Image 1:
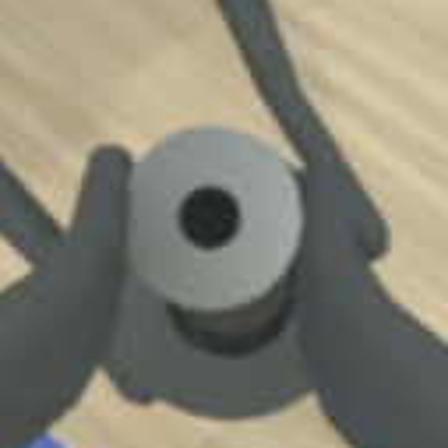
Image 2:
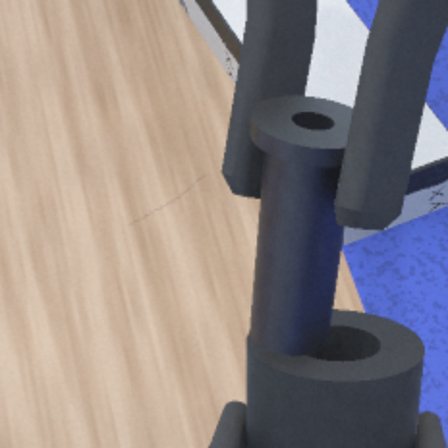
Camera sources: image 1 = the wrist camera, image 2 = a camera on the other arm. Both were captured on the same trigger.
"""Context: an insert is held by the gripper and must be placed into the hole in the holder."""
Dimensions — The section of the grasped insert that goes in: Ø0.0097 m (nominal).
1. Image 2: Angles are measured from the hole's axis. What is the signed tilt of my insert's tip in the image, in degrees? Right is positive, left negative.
-4°
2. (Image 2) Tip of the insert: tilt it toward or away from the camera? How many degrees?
Toward, 11°
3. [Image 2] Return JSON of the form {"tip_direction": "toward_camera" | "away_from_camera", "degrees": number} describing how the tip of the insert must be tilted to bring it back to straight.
{"tip_direction": "toward_camera", "degrees": 11}
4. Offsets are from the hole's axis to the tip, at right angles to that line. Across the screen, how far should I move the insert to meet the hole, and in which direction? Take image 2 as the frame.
5.8 mm to the right
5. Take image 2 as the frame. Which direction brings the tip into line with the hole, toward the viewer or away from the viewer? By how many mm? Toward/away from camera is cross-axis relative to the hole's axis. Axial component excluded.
3.5 mm away
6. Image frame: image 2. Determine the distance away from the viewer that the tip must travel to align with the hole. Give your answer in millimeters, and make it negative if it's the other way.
3.5
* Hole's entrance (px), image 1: (230, 292)
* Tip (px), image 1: (264, 223)
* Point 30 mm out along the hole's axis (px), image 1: (231, 348)
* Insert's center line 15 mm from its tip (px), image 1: (236, 220)
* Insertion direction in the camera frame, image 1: [-0.03, -0.09, 1.00]
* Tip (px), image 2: (289, 332)
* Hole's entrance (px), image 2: (336, 342)
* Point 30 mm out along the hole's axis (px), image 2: (349, 96)
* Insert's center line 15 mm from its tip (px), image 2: (301, 222)
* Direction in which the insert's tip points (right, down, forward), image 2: [-0.14, 0.75, 0.64]
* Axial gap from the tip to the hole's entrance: 2.5 mm
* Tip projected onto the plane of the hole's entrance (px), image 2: (288, 351)
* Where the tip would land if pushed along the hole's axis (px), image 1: (263, 221)
